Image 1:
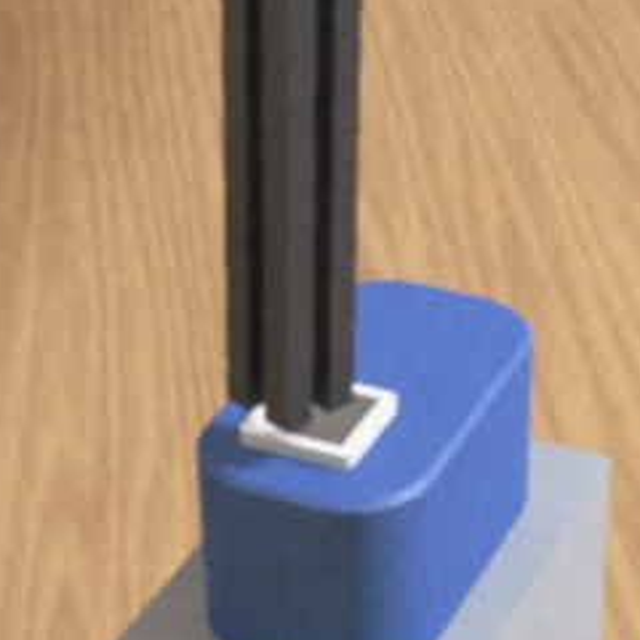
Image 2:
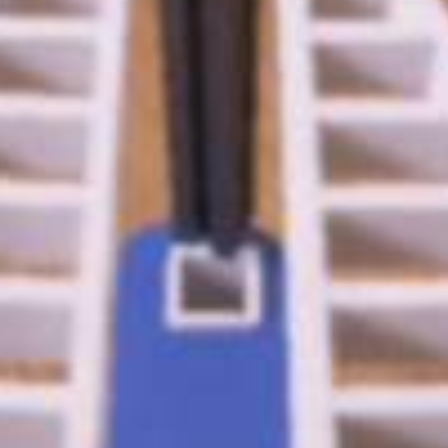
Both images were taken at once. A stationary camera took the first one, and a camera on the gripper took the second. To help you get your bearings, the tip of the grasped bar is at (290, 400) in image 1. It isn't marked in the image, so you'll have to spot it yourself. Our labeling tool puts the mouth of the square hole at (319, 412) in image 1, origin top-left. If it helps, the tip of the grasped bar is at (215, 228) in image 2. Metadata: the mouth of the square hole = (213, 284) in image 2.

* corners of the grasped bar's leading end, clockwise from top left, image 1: (226, 398), (293, 367), (353, 401), (287, 434)
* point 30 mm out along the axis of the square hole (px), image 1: (312, 180)
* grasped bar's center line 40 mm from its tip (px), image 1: (291, 68)
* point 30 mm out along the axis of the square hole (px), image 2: (216, 172)
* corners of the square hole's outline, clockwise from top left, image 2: (179, 255), (248, 256), (249, 314), (178, 314)
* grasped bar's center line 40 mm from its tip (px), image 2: (211, 67)
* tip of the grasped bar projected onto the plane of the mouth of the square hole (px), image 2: (214, 248)
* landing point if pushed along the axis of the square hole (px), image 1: (291, 442)
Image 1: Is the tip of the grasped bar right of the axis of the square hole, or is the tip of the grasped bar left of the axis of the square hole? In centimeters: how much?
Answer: left, 0.32 cm
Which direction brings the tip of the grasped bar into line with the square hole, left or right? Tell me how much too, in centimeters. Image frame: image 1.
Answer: right, 0.32 cm
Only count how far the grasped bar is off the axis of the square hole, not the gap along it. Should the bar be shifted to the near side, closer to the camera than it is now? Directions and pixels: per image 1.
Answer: No
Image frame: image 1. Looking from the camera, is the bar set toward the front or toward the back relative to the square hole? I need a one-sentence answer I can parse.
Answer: It is set toward the front.
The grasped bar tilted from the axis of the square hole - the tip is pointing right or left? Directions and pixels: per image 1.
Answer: left
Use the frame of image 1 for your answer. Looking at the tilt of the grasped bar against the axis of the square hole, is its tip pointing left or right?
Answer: left
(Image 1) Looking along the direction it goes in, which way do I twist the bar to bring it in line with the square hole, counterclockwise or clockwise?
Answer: Twist it 21.5° counterclockwise.
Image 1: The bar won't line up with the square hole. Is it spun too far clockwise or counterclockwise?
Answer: It's spun 21.5° too far clockwise.
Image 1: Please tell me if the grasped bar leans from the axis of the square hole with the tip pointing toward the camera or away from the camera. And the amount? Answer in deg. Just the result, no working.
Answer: toward, 0.9°
